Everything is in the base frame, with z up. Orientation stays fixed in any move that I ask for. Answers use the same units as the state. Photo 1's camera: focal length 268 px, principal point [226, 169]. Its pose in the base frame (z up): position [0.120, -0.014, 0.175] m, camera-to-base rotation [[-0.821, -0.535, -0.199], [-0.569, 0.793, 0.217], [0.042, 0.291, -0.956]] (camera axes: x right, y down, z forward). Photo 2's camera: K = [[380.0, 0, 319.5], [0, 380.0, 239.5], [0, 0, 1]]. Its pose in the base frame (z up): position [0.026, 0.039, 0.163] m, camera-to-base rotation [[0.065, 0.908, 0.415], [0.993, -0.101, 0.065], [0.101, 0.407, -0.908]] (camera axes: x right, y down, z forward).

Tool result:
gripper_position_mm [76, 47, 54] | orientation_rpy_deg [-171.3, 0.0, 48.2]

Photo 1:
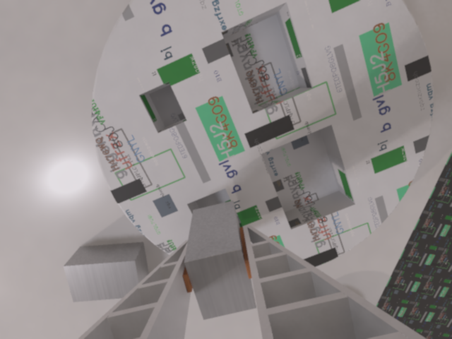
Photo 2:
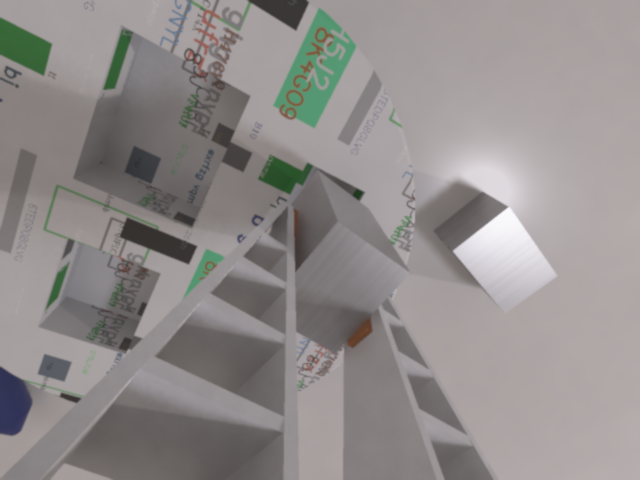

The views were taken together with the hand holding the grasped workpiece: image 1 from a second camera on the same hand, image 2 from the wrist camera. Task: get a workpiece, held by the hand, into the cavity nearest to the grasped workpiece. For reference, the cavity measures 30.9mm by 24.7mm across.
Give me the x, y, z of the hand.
[76, 47, 54]
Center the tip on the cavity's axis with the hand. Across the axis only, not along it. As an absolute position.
[77, 48, 54]
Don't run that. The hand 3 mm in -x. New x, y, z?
[73, 47, 54]
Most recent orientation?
[-171.3, 0.0, 48.2]
